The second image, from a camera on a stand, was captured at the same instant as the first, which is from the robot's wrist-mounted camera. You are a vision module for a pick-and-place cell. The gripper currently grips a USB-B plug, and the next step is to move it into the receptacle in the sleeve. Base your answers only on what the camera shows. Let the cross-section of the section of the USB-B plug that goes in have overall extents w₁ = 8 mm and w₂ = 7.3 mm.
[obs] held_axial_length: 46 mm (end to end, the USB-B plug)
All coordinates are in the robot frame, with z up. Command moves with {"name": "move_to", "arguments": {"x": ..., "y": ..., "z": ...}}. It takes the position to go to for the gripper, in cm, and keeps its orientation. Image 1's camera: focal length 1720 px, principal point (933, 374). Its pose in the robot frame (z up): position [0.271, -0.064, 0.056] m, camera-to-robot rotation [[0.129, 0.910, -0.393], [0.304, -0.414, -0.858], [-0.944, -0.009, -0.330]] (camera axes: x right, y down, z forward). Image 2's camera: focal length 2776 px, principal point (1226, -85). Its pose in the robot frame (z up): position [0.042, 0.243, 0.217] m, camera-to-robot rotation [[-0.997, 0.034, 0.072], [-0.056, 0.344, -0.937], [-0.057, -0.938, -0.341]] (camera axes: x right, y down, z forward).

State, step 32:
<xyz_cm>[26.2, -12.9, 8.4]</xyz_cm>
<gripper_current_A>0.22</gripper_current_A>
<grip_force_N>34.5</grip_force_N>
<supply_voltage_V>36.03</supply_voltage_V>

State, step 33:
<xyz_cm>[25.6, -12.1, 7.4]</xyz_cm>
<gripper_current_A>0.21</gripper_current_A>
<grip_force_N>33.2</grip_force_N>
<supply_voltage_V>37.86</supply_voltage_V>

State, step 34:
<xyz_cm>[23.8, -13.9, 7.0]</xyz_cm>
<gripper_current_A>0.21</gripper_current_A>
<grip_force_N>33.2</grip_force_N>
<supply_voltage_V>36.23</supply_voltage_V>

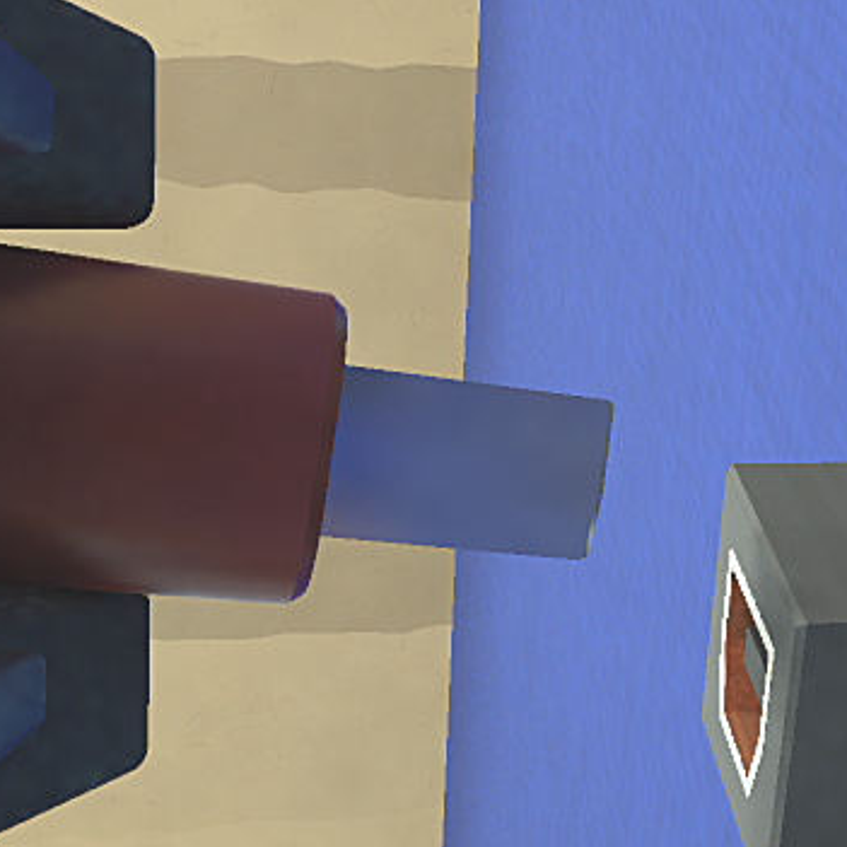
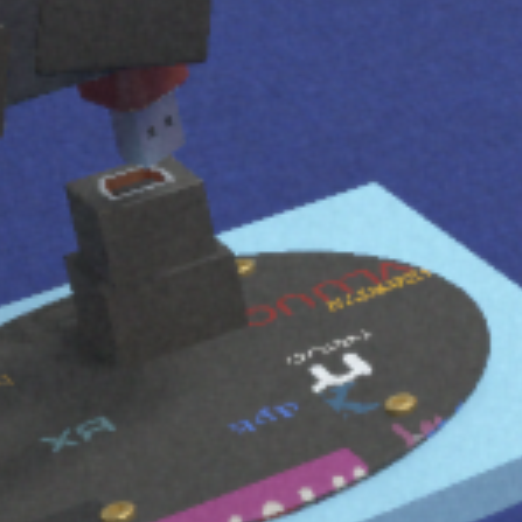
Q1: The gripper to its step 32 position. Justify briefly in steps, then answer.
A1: Now at [23.8, -13.9, 7.0]
Move by [2.4, 1.0, 1.4]
x: 23.8 + 2.4 = 26.2
y: -13.9 + 1.0 = -12.9
z: 7.0 + 1.4 = 8.4
=> {"name": "move_to", "arguments": {"x": 26.2, "y": -12.9, "z": 8.4}}
